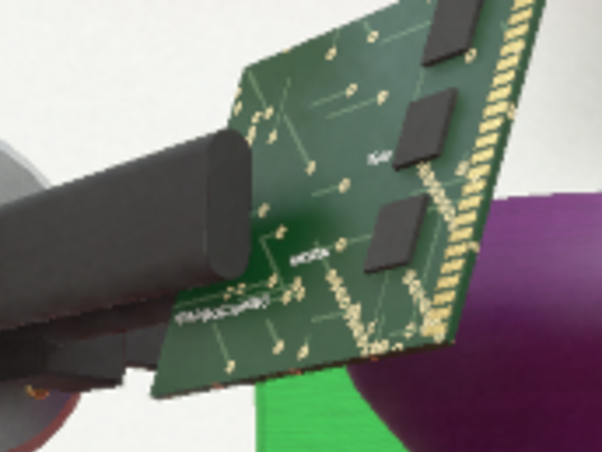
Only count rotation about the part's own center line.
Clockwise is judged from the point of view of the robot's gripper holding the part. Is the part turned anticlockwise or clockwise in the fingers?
anticlockwise

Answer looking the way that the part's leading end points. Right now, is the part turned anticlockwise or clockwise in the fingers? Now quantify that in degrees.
anticlockwise, 18 degrees
